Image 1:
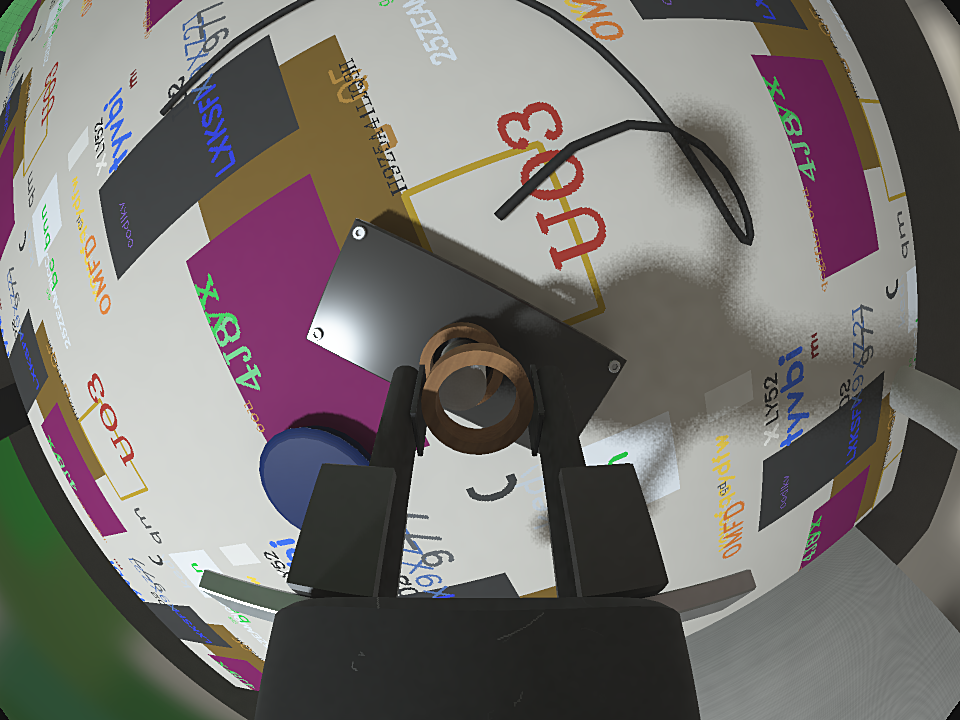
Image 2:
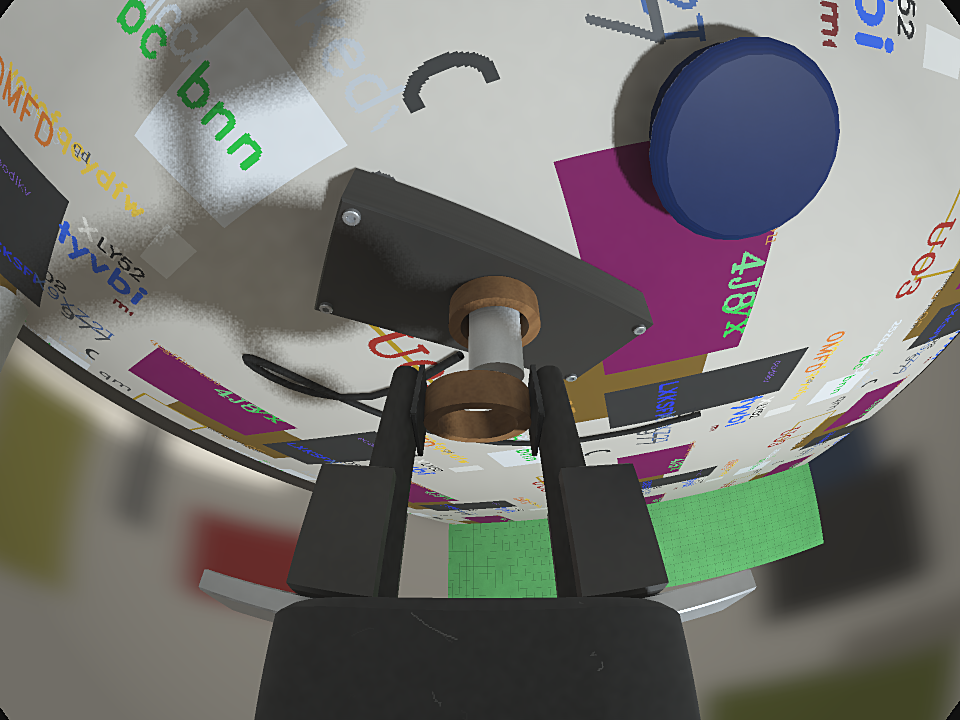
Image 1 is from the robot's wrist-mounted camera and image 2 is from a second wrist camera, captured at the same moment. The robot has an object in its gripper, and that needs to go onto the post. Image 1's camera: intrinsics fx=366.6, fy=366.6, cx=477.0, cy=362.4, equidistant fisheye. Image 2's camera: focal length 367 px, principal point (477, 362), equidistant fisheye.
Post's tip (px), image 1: (458, 385)
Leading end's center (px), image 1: (477, 393)
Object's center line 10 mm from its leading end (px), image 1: (477, 404)
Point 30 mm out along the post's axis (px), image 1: (453, 418)
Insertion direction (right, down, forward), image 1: [0.00, -0.27, 0.96]
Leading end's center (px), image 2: (477, 395)
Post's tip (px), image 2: (496, 376)
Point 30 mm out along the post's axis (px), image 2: (498, 455)
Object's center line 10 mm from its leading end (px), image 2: (477, 421)
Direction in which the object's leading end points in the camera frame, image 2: [0.00, -0.85, 0.52]
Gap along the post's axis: 7.7 mm
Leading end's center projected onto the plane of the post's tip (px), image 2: (477, 376)
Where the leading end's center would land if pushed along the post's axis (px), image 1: (477, 386)

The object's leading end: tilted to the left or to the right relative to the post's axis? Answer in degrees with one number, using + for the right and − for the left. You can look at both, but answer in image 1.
0

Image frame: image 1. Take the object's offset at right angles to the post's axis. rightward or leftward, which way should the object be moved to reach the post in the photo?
leftward

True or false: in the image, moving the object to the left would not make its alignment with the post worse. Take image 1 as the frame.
True
